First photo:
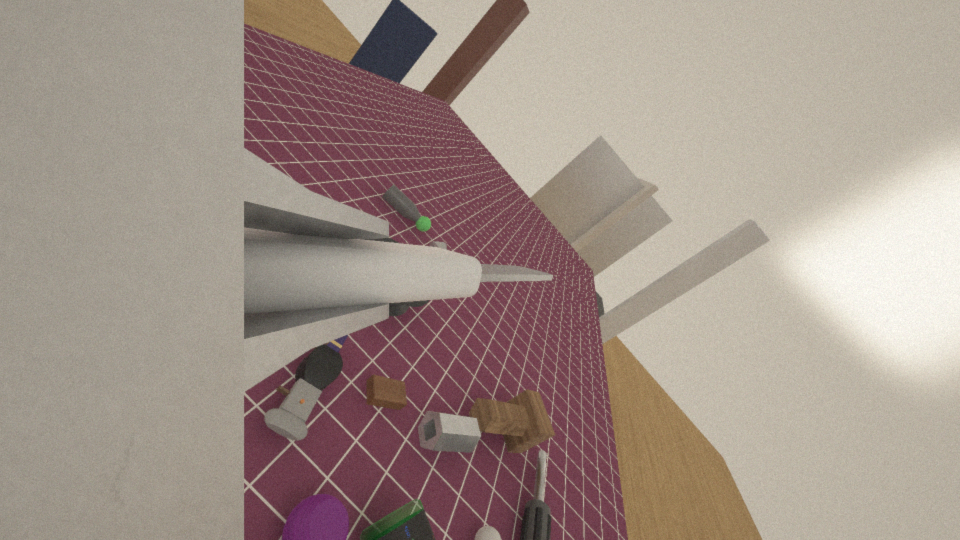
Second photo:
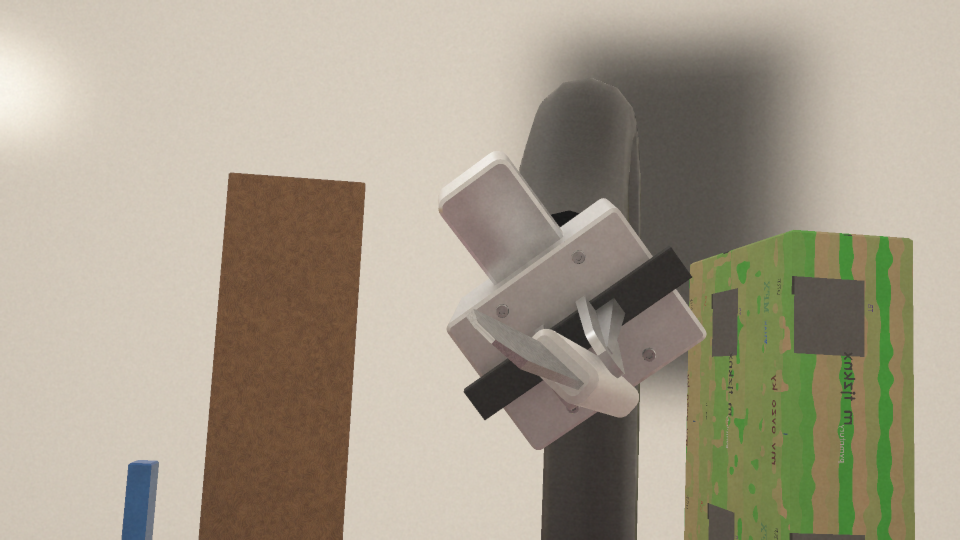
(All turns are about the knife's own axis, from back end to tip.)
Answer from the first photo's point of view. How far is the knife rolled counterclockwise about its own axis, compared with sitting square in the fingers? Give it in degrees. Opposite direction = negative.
-13
